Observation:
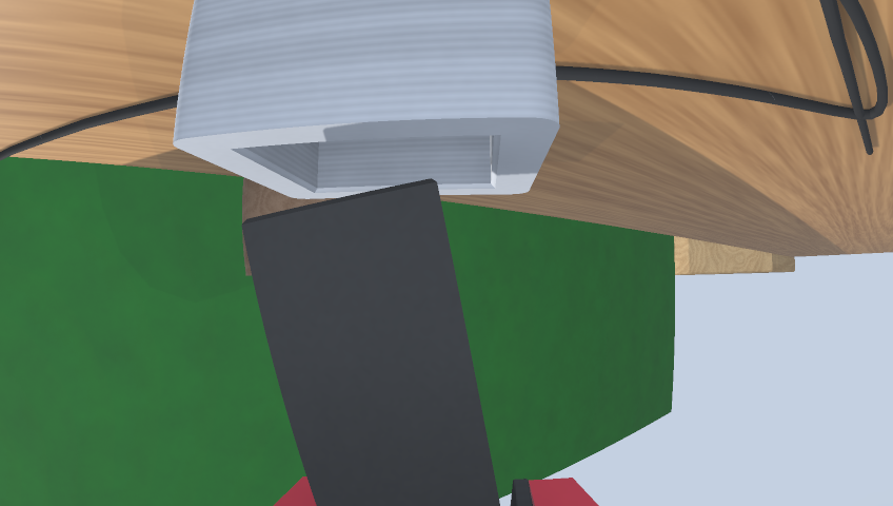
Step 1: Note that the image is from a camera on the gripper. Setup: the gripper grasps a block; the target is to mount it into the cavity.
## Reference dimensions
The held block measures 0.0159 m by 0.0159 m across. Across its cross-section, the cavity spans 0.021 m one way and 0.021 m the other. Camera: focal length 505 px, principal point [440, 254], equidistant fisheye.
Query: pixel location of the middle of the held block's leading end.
[352, 201]
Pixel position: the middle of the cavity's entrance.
[384, 170]
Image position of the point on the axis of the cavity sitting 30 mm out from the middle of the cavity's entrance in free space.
[386, 472]
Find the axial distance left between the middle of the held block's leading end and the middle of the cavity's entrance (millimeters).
3.5 mm
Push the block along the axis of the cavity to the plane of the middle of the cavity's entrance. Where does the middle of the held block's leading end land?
[353, 164]
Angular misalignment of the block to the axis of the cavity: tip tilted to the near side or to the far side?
Near side
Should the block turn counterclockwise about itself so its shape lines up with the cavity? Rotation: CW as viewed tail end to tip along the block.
Yes
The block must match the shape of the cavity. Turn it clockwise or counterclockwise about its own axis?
Counterclockwise
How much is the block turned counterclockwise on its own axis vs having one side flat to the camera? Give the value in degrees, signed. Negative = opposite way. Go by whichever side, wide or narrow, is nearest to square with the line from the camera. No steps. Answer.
+10
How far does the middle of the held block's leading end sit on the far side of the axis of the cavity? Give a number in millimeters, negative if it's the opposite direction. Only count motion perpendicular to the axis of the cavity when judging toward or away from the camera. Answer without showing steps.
-2.4
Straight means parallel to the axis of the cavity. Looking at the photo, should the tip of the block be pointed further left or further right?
It should be pointed further right.
